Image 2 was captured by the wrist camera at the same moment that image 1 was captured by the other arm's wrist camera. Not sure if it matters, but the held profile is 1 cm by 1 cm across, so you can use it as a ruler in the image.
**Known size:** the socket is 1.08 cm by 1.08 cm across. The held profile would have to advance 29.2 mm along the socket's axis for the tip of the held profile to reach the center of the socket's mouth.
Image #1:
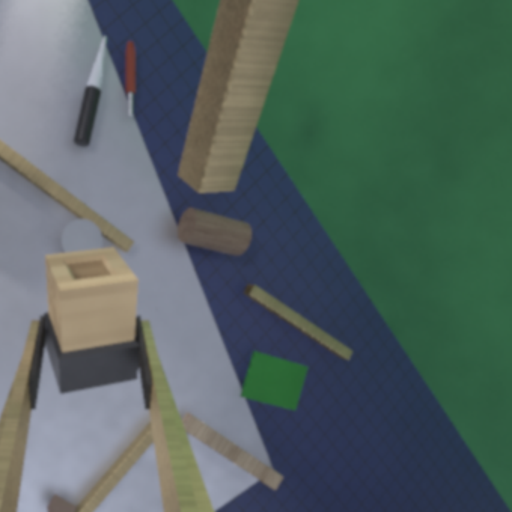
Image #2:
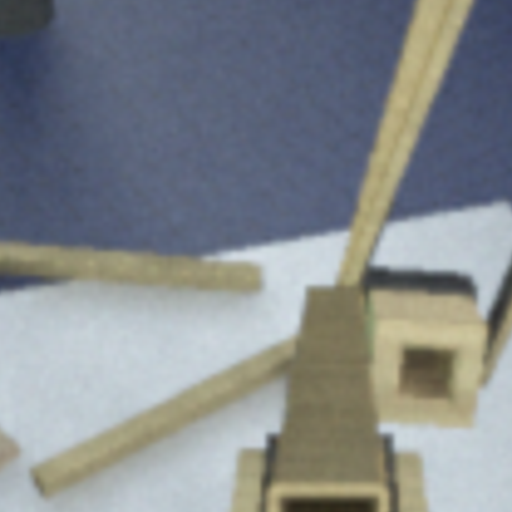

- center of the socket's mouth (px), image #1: (89, 266)
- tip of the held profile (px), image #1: (205, 182)
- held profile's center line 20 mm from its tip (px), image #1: (232, 88)
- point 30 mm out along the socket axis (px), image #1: (89, 162)
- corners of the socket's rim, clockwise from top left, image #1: (67, 260), (101, 256), (112, 272), (75, 277)
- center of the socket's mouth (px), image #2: (426, 375)
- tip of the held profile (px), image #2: (333, 313)
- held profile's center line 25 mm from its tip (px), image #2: (333, 335)
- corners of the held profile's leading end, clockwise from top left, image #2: (305, 284), (362, 285), (361, 341), (305, 340)
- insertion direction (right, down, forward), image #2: [-0.04, -0.34, 0.94]
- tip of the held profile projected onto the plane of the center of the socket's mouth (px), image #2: (325, 270)
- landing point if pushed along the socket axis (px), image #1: (189, 290)

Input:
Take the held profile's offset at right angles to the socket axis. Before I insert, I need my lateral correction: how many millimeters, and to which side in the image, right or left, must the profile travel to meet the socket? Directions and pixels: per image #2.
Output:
14 mm, right

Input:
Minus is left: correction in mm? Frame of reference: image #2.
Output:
14 mm

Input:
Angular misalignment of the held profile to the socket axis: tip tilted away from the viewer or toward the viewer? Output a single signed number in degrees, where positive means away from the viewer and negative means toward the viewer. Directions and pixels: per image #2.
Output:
+9

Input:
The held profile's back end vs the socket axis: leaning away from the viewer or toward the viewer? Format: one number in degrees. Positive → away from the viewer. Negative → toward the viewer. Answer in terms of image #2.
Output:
-9

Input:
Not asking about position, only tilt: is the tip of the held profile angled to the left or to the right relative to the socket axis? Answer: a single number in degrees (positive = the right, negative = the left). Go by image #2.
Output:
+1

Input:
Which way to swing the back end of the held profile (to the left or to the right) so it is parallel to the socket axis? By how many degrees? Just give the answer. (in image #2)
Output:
1° right

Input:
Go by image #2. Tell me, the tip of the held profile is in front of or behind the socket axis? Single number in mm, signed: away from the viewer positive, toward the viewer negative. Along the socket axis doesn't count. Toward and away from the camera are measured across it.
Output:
-27

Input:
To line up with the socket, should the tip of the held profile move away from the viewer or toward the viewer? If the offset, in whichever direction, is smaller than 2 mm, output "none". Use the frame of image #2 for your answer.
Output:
away

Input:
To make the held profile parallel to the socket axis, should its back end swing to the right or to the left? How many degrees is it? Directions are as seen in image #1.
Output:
7° left
